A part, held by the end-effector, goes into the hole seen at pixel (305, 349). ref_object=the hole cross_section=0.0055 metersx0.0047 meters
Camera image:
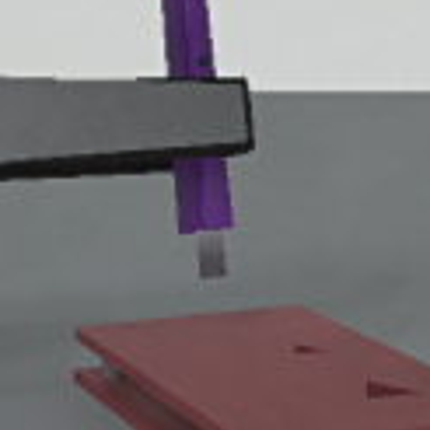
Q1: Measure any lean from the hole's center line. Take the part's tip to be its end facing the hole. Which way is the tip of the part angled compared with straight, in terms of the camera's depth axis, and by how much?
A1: Toward the camera, 14°

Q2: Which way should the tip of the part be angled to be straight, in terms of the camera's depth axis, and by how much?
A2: Away from the camera, 14°

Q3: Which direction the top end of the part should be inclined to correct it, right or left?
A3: It should be inclined to the right.

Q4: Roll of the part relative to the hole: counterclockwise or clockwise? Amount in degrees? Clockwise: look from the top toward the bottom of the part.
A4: Can't tell exactly from this view: somewhere between 12° clockwise and 43° counterclockwise. A closer look or another angle would help.

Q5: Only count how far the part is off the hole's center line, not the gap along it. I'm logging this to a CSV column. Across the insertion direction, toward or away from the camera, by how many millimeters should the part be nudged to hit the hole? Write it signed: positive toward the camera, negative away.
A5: -5

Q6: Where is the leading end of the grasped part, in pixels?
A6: (210, 278)

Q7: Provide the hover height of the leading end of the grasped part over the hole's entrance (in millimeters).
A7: 13 mm

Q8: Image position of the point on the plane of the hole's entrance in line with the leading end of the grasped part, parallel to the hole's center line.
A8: (208, 356)

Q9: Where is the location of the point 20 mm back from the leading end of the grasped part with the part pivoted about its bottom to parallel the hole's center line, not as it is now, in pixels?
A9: (213, 152)

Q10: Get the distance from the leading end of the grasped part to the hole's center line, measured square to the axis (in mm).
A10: 17 mm
